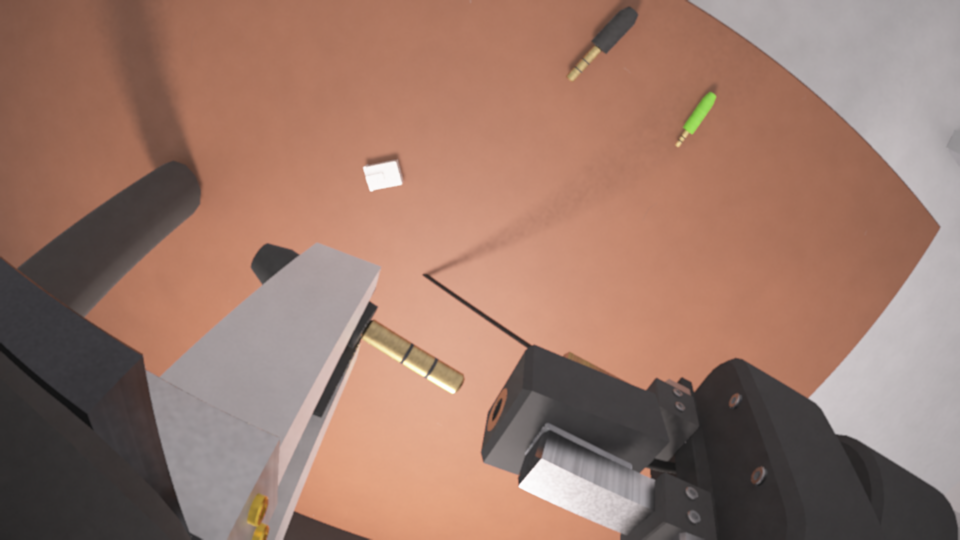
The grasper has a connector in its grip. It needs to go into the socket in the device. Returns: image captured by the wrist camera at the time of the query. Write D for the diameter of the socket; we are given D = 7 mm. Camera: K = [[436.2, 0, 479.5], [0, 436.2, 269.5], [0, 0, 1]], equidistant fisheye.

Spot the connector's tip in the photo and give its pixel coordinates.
(460, 385)

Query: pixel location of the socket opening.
(497, 409)

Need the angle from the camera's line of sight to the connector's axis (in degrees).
78 degrees

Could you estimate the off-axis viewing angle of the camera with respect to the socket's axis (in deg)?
78 degrees

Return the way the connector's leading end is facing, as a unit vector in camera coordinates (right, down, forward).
[0.84, 0.54, 0.11]

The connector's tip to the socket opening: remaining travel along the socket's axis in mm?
12.0 mm

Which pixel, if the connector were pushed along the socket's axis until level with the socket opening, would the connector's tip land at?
(500, 401)

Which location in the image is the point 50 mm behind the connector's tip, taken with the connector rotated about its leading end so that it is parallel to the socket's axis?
(296, 310)

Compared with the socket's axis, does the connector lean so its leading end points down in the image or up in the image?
Down

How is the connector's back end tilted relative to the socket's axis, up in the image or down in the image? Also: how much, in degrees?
Up, 7 degrees

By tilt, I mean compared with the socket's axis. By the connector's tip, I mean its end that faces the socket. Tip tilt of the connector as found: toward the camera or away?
As found, the tip is tilted 6° away from the camera.

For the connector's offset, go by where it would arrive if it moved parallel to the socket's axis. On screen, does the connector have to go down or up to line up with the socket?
Down

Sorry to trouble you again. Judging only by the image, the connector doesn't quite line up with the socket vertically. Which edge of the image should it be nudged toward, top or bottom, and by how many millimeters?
Bottom, 2.4 mm
